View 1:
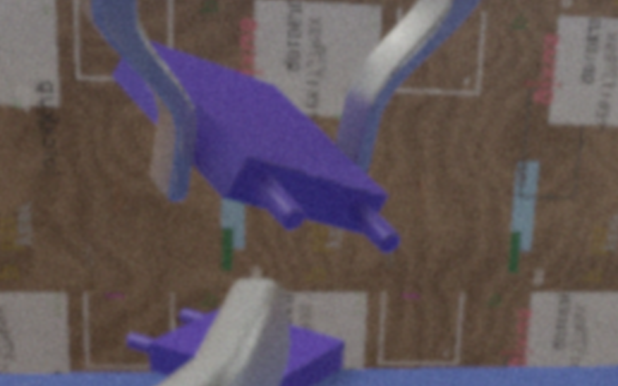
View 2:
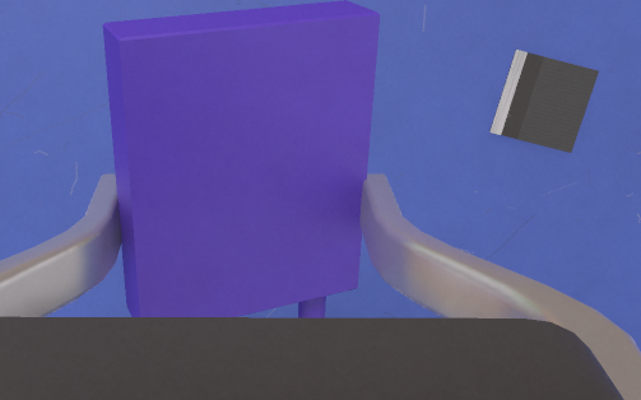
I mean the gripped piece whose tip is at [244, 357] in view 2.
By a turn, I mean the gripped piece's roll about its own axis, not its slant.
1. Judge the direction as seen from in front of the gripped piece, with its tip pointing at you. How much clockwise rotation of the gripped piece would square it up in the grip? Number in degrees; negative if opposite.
-22
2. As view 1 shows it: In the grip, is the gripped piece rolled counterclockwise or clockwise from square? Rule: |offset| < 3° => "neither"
Clockwise
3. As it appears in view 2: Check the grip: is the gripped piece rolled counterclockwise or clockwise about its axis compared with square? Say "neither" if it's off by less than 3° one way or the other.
Counterclockwise
